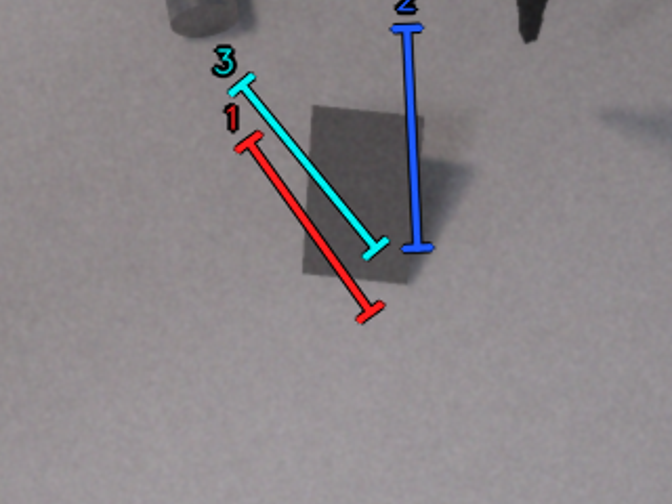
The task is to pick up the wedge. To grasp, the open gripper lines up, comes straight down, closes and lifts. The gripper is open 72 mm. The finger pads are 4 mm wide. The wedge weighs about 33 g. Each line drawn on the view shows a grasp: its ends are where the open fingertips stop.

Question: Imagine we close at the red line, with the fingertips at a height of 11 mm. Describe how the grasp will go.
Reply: It slips out of the fingers as they lift.
